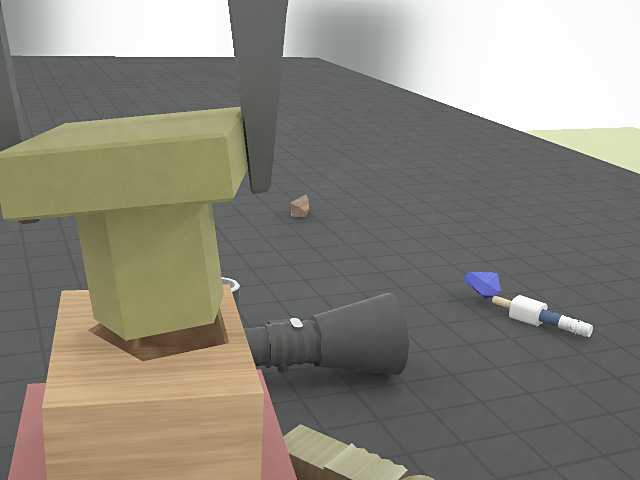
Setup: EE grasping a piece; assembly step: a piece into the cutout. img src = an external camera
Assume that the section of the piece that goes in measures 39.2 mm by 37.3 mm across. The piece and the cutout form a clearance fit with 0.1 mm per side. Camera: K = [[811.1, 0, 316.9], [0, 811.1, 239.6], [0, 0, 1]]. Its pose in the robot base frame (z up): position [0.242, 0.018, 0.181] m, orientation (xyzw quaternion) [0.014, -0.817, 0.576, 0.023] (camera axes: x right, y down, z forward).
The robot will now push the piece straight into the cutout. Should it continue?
No. Swing the piece's upper end 8 degrees right and 5 degrees to the near side, pivoting on its lower end. Roll it 13 degrees counterclockwise, as seen from its upper end. Then push it straight in.
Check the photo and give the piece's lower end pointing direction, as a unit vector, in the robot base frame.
[-0.15, 0.07, -0.99]
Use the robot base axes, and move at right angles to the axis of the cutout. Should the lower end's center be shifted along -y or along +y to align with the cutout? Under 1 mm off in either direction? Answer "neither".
neither
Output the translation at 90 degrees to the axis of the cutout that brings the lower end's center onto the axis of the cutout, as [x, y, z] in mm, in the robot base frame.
[-0.4, -0.1, 0.0]
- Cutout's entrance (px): [164, 326]
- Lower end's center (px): [162, 312]
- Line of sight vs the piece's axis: 71 degrees
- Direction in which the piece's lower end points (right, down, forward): [0.09, 0.96, 0.27]
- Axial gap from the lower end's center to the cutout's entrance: 4.6 mm
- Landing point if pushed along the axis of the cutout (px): [163, 326]
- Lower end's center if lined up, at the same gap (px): [164, 312]
